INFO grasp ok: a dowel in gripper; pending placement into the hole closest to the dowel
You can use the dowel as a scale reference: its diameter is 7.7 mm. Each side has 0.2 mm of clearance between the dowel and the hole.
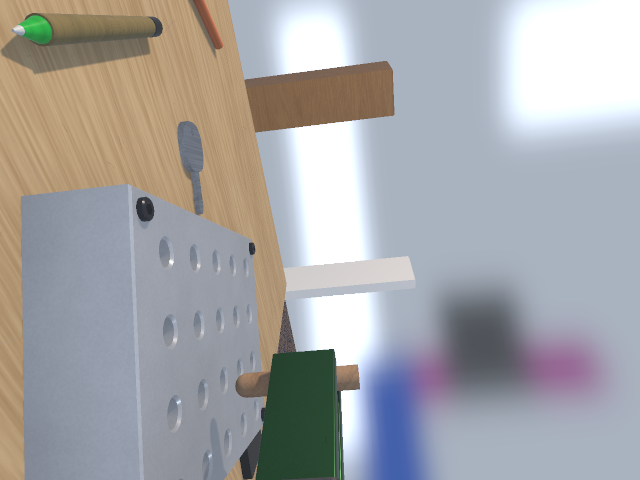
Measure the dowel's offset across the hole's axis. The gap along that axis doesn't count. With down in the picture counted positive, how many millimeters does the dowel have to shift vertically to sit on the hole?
1.8 mm
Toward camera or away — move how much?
3.4 mm toward the camera.
